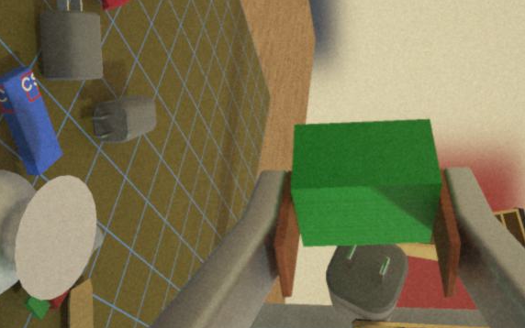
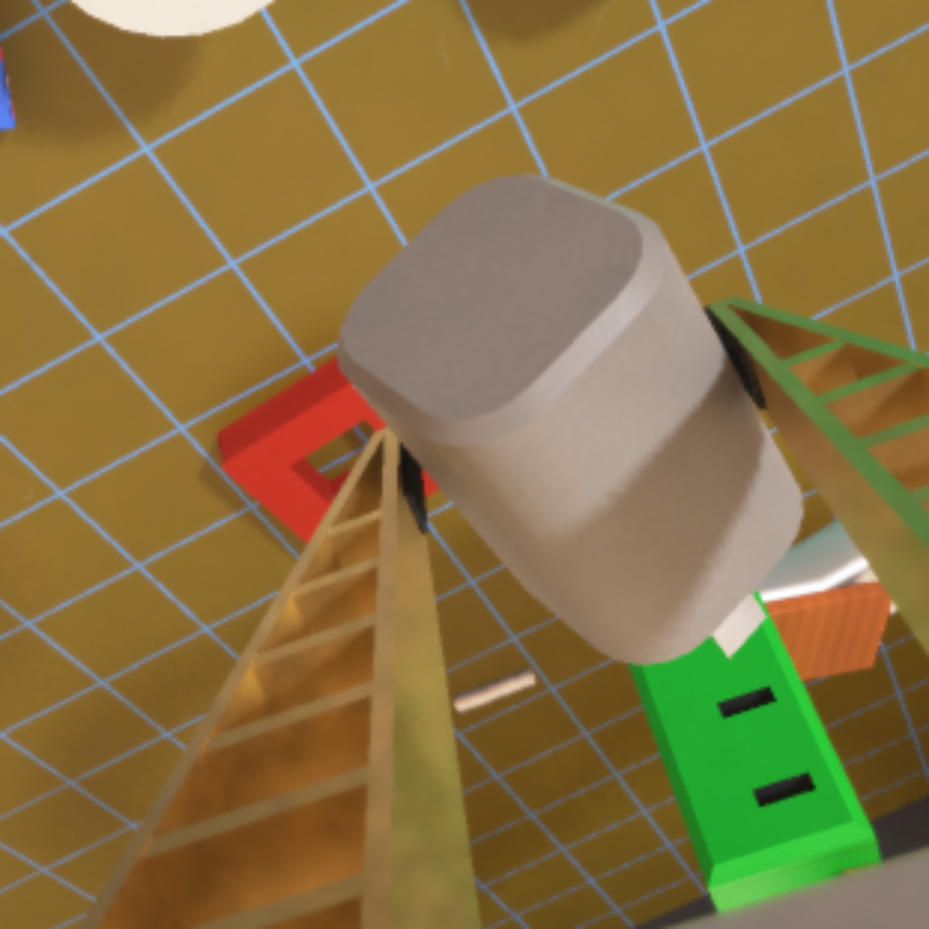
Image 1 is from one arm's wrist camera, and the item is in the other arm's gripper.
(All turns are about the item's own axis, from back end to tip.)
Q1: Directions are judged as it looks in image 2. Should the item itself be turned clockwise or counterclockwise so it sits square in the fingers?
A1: Clockwise
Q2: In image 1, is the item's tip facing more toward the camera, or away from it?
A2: Toward
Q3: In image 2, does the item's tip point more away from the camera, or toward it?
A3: Away
